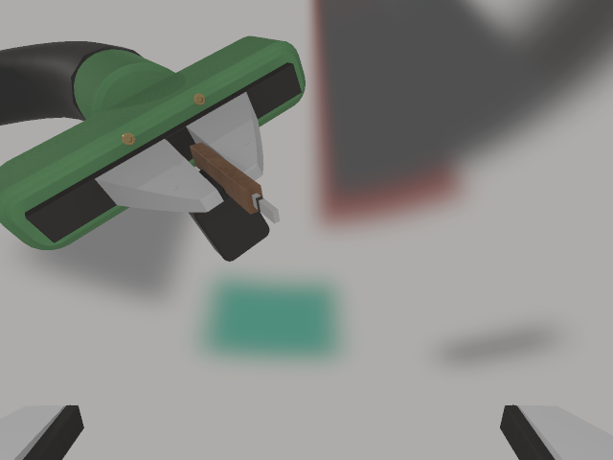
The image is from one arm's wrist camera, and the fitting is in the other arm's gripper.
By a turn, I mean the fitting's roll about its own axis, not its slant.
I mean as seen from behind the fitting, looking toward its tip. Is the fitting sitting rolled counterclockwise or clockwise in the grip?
counterclockwise
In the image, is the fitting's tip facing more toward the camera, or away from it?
toward
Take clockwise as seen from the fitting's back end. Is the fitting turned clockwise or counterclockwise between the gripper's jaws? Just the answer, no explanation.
counterclockwise
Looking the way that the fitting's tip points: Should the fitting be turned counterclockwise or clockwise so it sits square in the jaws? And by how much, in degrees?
clockwise, 14°
